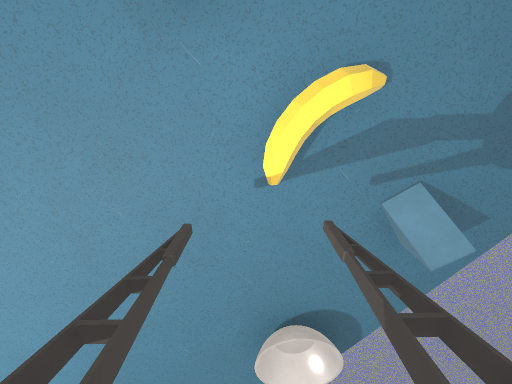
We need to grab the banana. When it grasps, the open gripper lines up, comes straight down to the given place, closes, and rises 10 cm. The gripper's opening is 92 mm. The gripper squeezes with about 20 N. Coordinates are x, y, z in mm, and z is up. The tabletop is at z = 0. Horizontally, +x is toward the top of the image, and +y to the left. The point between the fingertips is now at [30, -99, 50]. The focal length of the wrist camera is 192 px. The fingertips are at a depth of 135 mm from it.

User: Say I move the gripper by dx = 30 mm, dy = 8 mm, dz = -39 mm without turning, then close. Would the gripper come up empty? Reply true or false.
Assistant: true

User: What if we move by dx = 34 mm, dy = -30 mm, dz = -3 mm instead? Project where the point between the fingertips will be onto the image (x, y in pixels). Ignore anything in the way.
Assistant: [303, 179]

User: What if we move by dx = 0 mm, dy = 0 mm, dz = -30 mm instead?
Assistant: [257, 207]

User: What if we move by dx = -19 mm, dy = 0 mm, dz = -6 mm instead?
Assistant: [257, 243]

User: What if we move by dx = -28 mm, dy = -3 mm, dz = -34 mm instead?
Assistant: [259, 232]

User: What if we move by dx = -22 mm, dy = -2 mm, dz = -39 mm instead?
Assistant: [259, 224]

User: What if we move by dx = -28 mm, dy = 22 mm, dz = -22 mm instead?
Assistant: [231, 241]

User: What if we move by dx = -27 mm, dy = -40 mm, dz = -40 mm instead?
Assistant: [298, 227]
